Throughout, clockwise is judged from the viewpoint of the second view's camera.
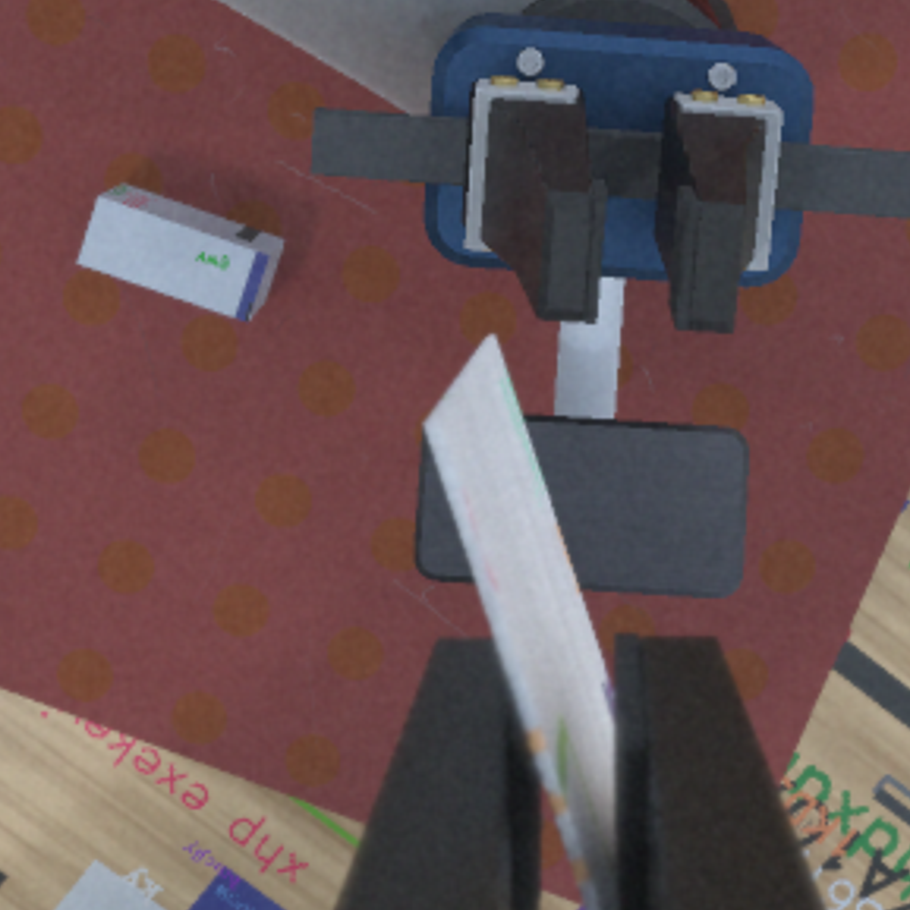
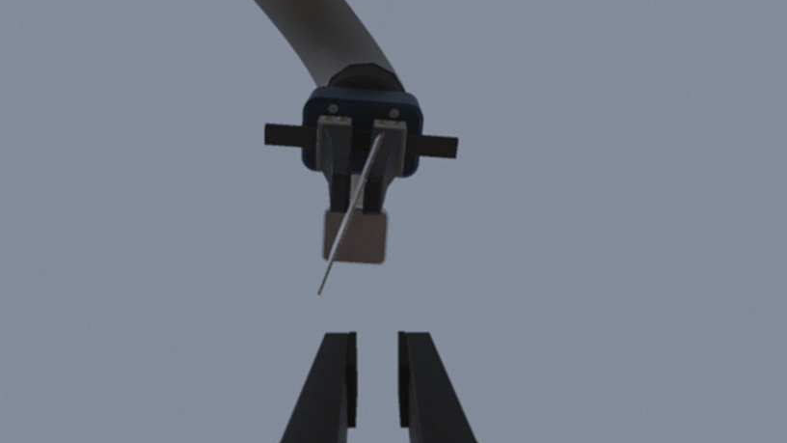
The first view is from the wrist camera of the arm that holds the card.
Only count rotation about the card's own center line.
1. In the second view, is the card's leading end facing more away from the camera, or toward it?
toward
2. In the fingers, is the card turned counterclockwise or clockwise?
clockwise
